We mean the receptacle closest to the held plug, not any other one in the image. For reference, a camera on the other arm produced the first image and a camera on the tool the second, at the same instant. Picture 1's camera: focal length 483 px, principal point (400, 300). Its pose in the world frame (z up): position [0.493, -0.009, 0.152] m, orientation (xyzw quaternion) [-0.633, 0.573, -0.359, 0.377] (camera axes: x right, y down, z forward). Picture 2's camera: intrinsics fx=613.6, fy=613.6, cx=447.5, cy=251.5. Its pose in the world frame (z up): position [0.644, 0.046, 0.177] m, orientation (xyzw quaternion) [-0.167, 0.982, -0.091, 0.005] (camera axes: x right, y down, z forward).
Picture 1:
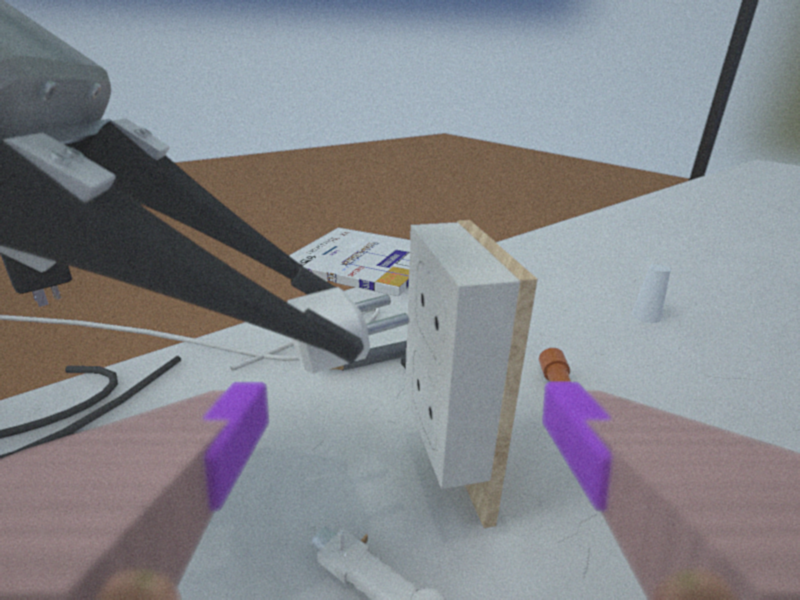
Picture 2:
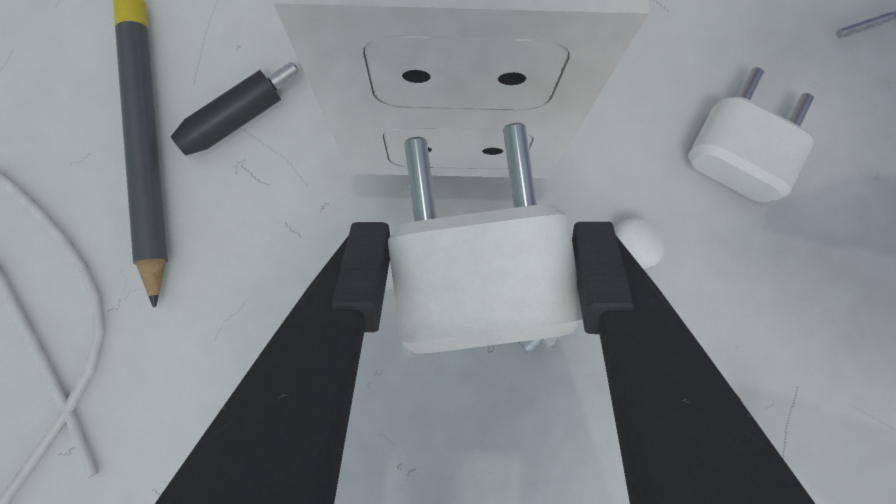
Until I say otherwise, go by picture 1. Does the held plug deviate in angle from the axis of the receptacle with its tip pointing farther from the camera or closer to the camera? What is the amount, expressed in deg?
Farther, 4°

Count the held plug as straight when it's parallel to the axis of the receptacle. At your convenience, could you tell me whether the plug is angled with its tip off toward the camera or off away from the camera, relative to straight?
Away

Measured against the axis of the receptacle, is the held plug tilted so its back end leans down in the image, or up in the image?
Down

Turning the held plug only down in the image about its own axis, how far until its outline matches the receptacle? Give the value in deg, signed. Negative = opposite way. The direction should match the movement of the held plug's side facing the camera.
4

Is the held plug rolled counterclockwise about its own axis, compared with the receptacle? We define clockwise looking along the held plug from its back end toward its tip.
Yes

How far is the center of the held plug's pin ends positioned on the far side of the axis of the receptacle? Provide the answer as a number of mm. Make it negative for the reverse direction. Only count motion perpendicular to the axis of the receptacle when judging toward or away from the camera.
-1.3

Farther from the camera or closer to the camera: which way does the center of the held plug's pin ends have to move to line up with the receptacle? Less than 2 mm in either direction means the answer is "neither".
neither

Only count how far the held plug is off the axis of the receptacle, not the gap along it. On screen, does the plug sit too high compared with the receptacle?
Yes

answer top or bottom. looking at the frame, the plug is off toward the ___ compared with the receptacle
top
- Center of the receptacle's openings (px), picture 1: (429, 311)
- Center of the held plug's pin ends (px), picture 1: (398, 308)
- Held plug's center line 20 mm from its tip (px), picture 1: (347, 322)
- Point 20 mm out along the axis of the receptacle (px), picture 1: (378, 316)
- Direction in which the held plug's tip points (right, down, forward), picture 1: [0.92, -0.25, 0.29]
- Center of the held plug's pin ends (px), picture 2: (464, 132)
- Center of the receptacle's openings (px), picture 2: (464, 77)
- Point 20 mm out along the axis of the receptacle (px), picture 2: (463, 174)
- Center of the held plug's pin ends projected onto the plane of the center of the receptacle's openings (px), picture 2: (465, 71)
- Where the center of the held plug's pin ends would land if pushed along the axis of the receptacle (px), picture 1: (429, 305)
